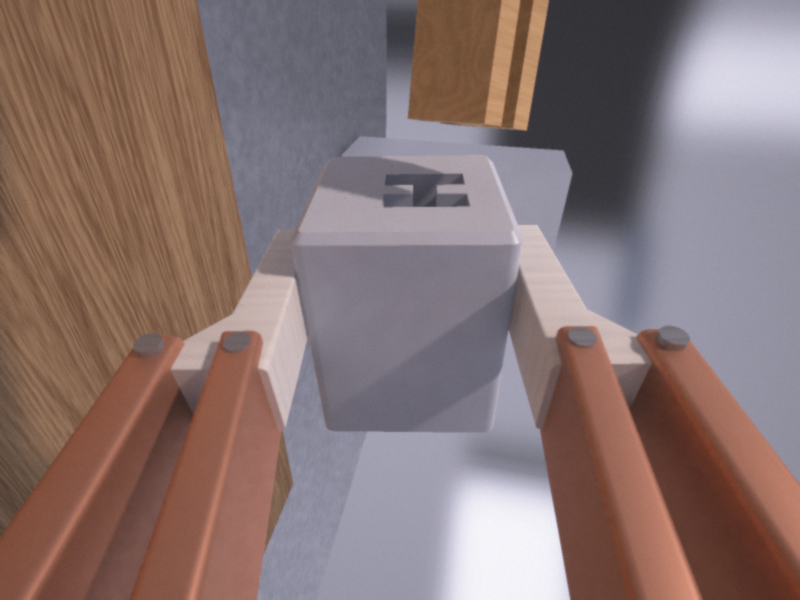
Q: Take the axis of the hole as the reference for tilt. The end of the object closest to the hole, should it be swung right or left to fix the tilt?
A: It should be swung right.

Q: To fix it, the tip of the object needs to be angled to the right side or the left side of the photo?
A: It needs to be angled to the right side.

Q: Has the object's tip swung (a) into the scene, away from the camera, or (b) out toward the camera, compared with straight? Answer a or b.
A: b

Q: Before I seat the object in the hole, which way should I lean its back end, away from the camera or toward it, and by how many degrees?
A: Toward the camera, by 17 degrees.

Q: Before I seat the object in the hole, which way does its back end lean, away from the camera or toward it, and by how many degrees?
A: Away from the camera, by 17 degrees.

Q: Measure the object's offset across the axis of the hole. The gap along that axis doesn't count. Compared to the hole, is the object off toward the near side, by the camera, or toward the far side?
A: Toward the far side, 2.9 mm.

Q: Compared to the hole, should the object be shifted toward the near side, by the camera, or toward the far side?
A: Toward the near side, 2.9 mm.

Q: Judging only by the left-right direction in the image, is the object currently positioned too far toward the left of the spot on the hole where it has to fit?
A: No

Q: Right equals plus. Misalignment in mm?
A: 9.2 mm
